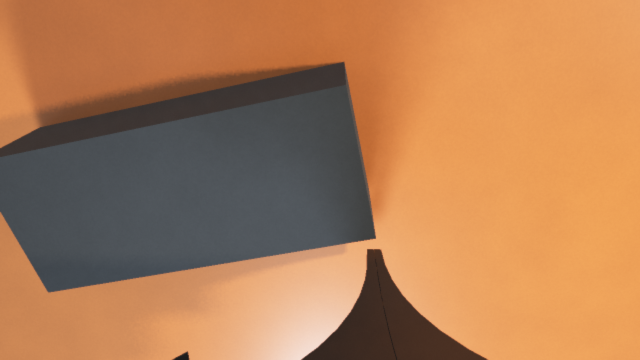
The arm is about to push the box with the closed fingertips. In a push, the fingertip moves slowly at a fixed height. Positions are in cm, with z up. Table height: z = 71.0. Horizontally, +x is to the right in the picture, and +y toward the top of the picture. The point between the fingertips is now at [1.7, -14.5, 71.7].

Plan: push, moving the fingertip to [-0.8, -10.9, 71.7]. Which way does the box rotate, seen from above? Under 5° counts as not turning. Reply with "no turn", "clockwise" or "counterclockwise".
counterclockwise

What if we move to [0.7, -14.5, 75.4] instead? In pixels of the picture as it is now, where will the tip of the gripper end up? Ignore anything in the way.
[343, 334]

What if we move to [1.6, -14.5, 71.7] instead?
[369, 254]

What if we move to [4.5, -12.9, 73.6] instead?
[480, 246]

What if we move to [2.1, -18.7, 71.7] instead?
[377, 348]
